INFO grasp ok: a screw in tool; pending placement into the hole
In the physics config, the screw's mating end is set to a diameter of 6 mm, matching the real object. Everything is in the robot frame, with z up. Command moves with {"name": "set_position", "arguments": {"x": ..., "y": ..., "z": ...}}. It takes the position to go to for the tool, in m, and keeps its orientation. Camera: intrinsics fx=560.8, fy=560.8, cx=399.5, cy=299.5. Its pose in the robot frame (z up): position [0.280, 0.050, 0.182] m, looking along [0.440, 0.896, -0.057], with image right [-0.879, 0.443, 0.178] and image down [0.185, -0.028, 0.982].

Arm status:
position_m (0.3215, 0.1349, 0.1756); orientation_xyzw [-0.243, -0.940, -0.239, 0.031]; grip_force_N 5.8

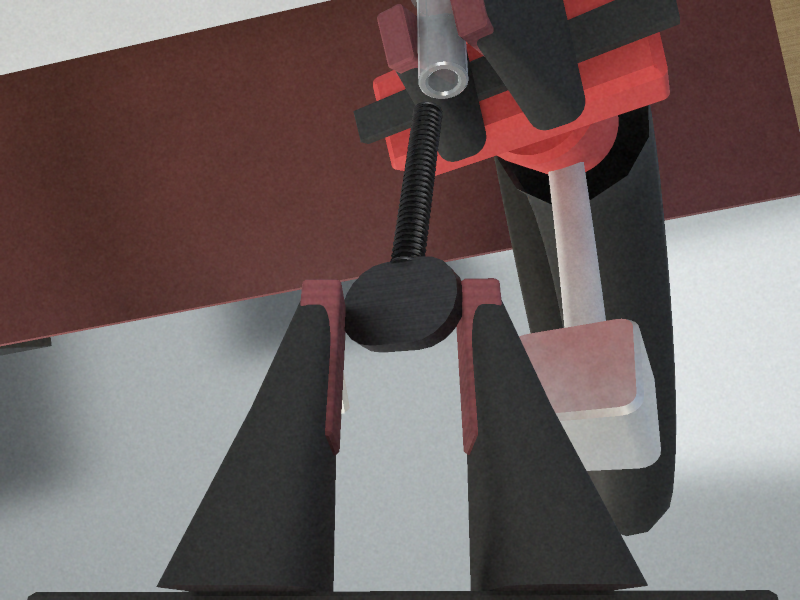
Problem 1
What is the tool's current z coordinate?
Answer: 0.1756 m
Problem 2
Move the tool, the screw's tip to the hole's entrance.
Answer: {"name": "set_position", "arguments": {"x": 0.3189, "y": 0.1398, "z": 0.1690}}
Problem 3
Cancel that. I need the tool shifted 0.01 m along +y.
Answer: {"name": "set_position", "arguments": {"x": 0.3215, "y": 0.1449, "z": 0.1756}}
